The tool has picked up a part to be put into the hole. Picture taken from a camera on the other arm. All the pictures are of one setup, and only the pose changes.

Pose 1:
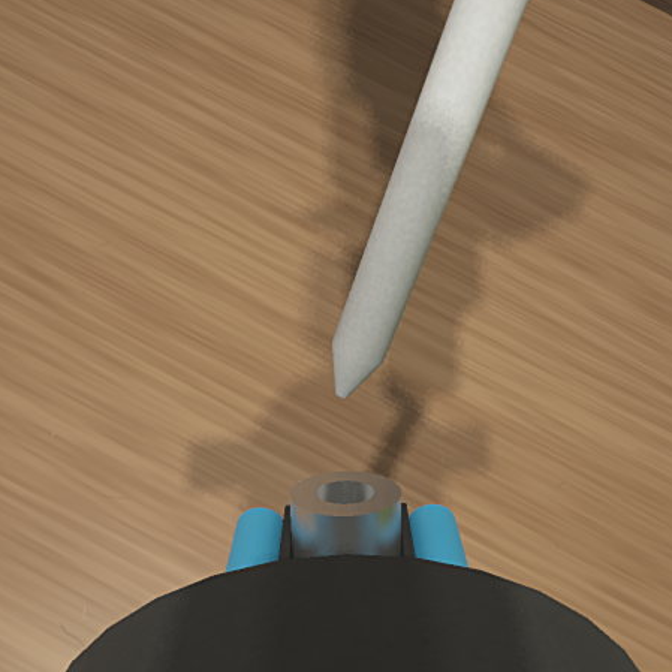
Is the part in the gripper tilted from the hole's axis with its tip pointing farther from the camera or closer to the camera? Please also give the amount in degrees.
8° farther

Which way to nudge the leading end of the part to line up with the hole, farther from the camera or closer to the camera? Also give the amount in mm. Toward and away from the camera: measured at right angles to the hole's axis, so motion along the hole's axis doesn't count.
3 mm farther

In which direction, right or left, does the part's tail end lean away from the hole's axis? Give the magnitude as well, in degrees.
20° right
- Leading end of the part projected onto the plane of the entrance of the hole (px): [343, 500]

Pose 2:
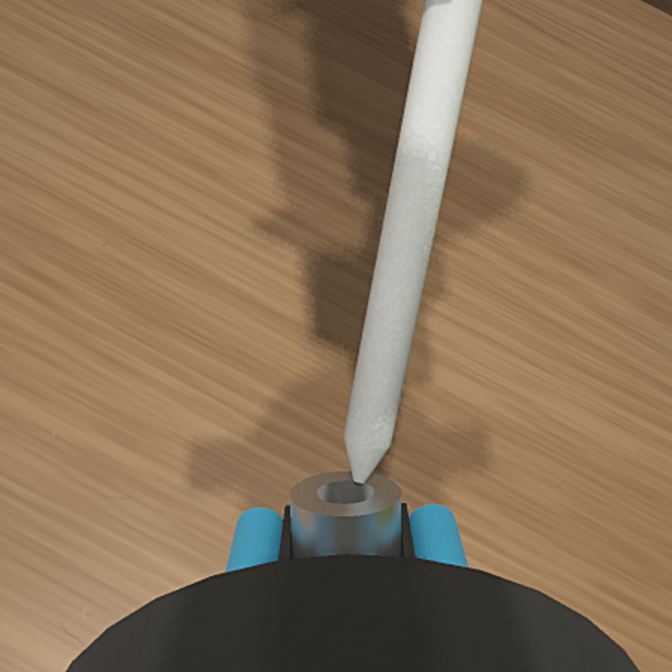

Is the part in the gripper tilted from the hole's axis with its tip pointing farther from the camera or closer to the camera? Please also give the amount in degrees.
5° closer

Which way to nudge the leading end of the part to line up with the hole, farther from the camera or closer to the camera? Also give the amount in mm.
4 mm closer

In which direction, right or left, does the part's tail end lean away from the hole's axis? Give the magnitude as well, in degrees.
11° right
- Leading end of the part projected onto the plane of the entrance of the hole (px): [359, 482]

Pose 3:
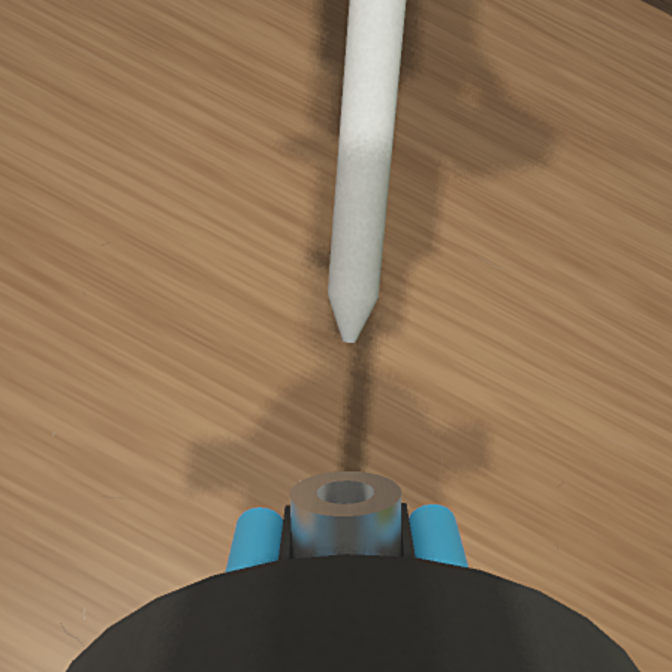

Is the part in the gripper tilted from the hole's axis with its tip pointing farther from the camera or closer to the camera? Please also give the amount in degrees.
5° closer

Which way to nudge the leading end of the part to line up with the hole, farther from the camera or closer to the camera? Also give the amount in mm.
6 mm closer

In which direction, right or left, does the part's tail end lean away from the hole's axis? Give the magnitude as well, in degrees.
6° right
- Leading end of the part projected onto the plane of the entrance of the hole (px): [351, 478]

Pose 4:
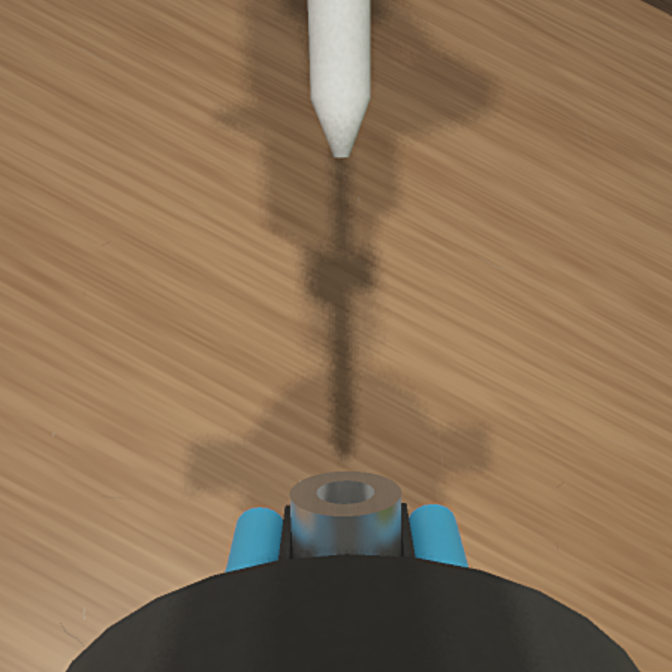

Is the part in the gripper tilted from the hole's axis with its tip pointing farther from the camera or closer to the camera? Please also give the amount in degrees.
0°

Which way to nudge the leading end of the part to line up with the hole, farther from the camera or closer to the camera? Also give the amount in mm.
0 mm

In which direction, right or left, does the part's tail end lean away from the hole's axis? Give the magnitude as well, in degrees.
0°
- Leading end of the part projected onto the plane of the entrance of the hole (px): [347, 492]

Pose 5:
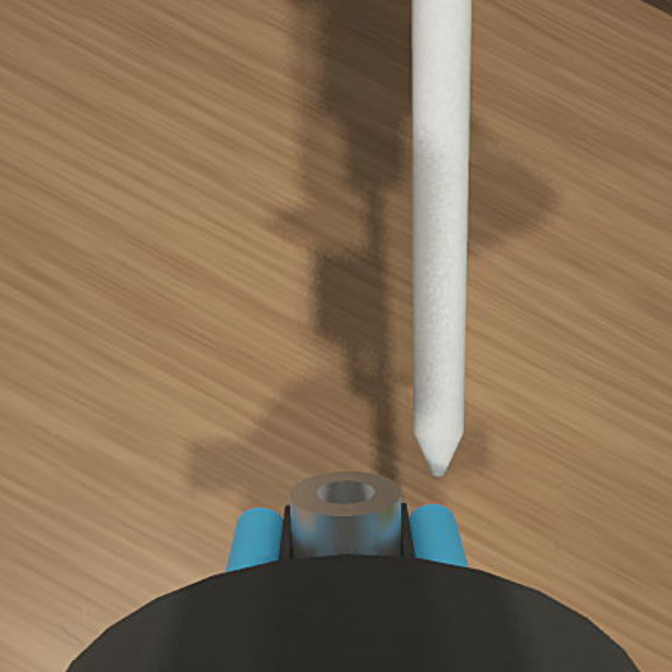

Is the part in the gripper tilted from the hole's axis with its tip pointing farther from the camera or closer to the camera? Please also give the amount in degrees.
4° closer

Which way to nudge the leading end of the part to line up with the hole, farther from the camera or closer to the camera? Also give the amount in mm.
2 mm closer

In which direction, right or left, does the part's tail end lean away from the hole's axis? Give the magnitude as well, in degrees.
1° left
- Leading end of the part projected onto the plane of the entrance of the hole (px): [437, 488]

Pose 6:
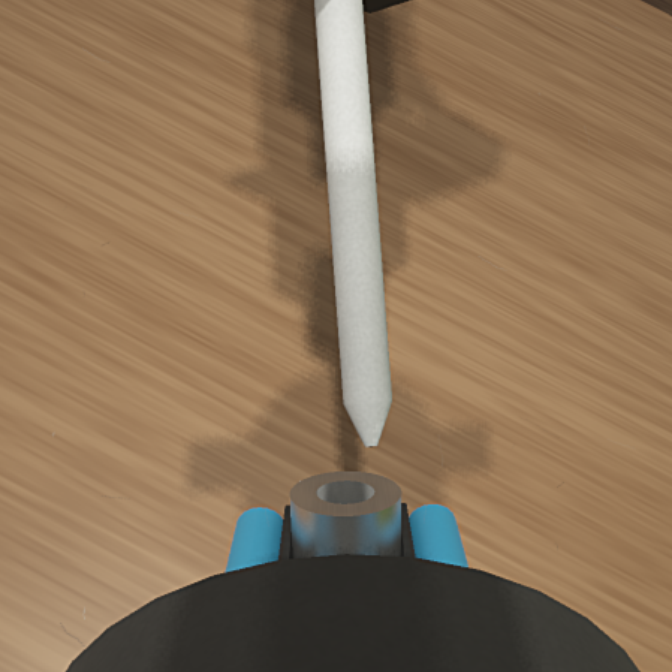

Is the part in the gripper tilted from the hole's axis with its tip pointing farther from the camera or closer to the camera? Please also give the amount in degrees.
21° closer

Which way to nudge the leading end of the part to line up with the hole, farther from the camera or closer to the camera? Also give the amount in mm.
2 mm closer

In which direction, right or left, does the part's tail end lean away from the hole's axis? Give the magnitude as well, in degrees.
3° left
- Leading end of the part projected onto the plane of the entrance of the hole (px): [371, 486]

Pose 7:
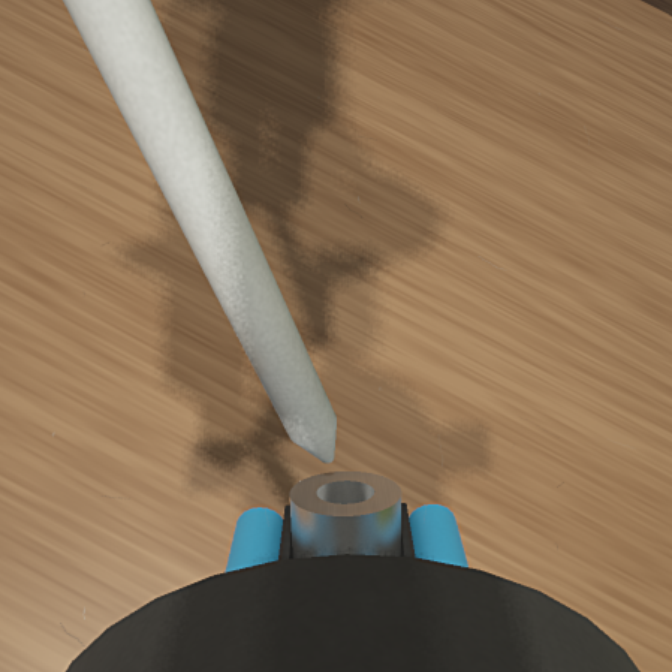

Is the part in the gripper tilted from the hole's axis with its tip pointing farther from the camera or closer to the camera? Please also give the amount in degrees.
21° farther

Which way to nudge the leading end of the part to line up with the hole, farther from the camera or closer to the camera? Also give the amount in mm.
2 mm closer

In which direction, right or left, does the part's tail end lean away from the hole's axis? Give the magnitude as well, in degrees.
18° left
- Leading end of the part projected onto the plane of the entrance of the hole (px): [329, 486]
